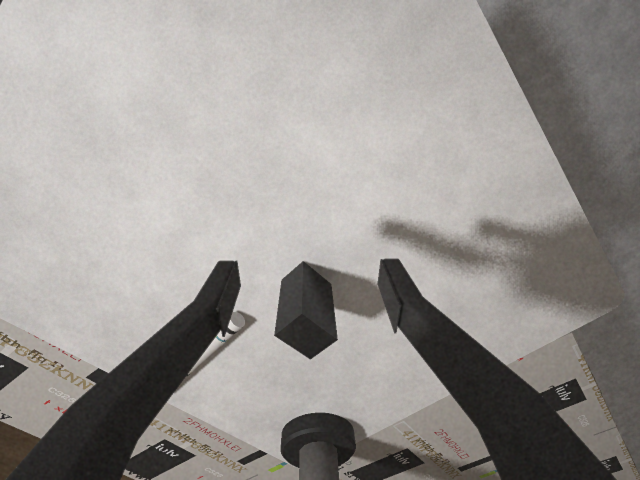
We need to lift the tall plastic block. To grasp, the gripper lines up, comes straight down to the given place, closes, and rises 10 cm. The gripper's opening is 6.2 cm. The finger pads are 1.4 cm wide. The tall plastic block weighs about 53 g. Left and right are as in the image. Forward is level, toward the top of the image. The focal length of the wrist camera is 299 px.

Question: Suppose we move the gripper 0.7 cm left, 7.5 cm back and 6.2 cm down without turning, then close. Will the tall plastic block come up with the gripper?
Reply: Yes

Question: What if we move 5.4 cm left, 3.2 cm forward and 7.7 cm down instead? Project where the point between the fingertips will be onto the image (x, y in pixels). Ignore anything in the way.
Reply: (220, 160)

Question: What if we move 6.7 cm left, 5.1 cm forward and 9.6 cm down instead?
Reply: (202, 122)
